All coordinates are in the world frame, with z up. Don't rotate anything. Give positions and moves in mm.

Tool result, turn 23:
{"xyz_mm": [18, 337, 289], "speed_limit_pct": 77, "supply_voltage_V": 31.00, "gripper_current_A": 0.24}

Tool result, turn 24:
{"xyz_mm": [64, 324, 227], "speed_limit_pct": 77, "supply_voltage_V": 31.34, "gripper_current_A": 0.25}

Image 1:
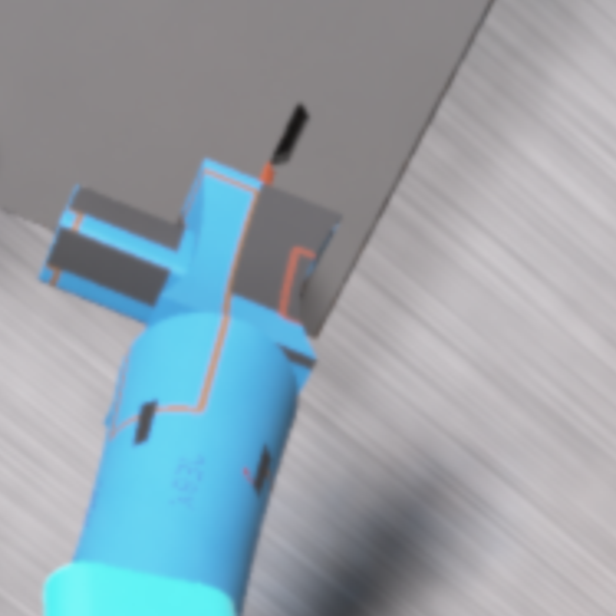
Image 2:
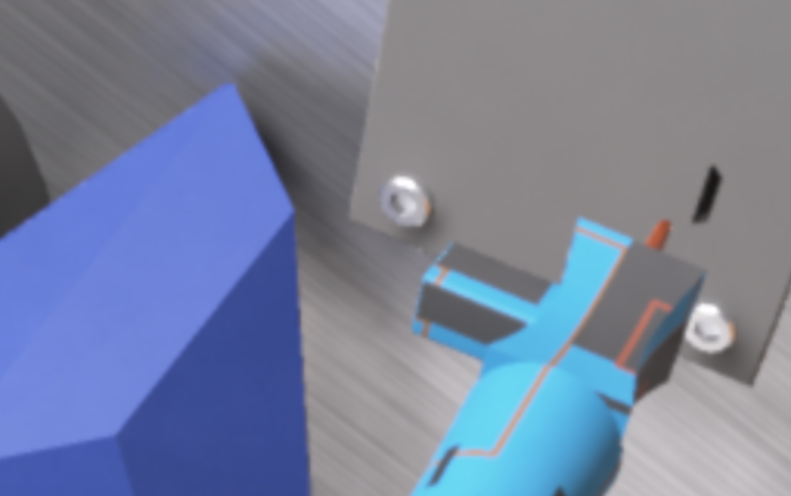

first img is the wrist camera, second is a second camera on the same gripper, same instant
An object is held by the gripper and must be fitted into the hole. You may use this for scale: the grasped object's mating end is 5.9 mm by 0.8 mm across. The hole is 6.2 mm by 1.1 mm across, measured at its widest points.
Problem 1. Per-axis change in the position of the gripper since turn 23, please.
[46, -13, -62]
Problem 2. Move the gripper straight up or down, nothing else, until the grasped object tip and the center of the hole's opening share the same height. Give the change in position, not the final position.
[0, 0, -8]
